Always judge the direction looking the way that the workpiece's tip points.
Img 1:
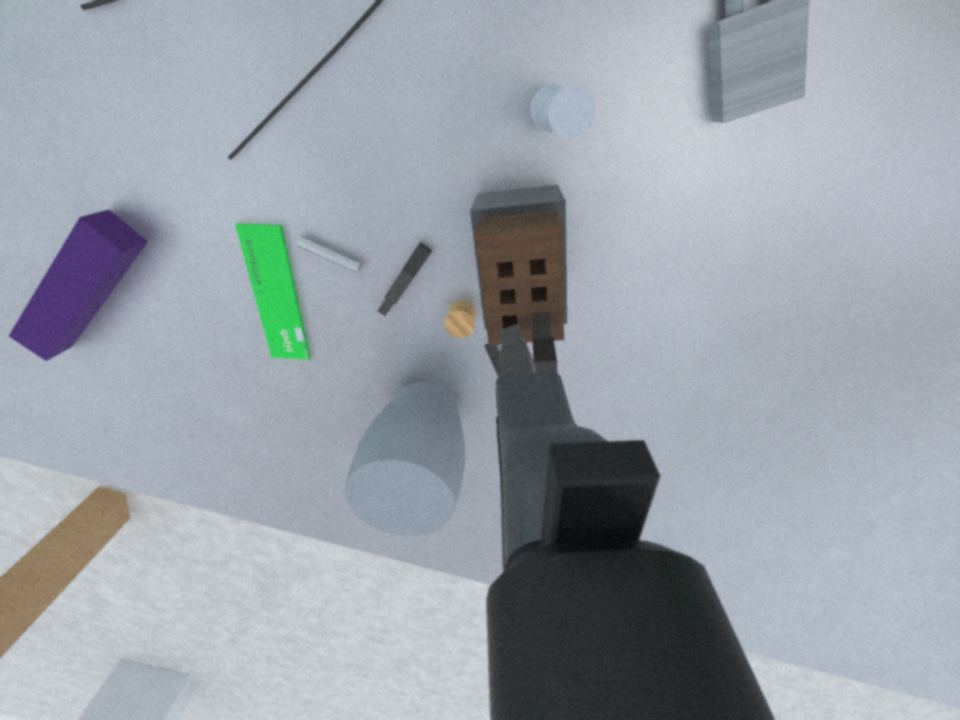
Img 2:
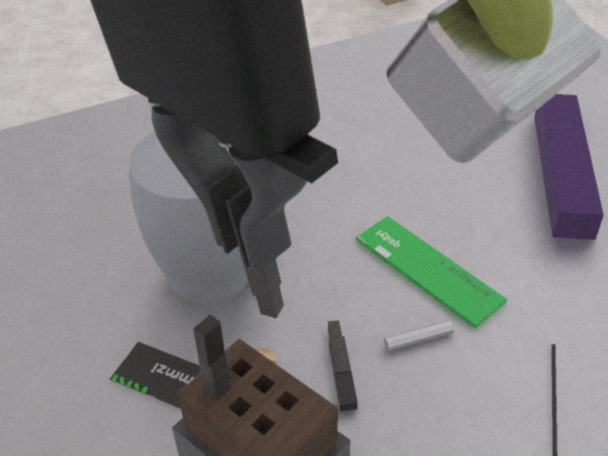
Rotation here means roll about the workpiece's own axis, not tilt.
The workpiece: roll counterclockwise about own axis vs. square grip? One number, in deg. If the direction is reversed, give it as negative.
20.5

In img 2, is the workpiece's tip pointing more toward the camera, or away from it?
Away

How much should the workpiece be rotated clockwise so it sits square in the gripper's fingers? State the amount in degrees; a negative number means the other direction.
20.5
